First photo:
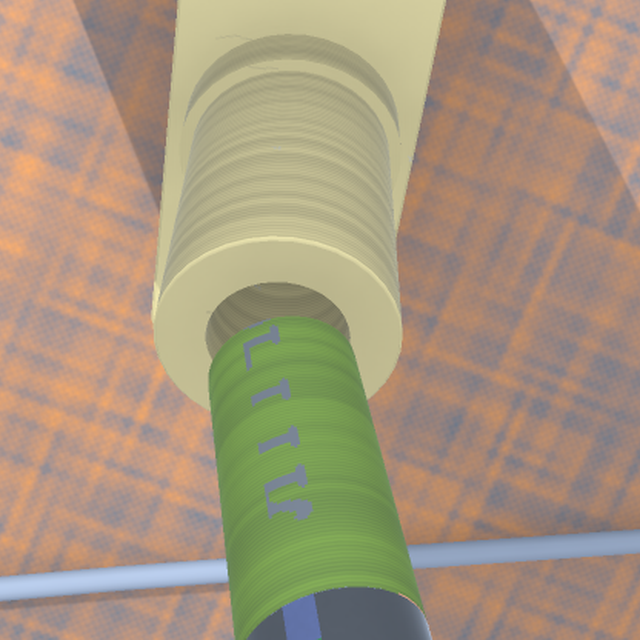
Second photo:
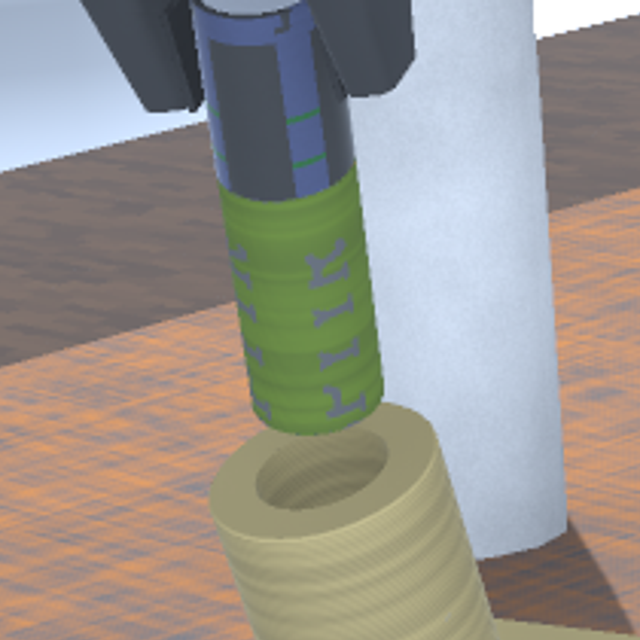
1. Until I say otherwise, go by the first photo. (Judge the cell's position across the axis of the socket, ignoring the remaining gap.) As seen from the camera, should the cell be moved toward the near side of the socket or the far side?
far
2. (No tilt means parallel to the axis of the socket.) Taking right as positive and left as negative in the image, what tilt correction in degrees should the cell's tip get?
9.9°
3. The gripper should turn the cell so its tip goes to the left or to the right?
So the tip goes to the right.
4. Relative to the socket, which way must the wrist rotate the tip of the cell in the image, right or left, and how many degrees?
Right, 9.9 degrees
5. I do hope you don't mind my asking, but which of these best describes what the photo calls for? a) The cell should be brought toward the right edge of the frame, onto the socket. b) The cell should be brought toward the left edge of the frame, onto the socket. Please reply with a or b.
b
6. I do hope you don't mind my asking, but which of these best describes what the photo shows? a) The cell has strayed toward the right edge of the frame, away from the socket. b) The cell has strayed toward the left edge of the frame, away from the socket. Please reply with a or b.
a
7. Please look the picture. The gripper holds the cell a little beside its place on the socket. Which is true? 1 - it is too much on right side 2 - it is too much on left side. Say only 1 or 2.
1
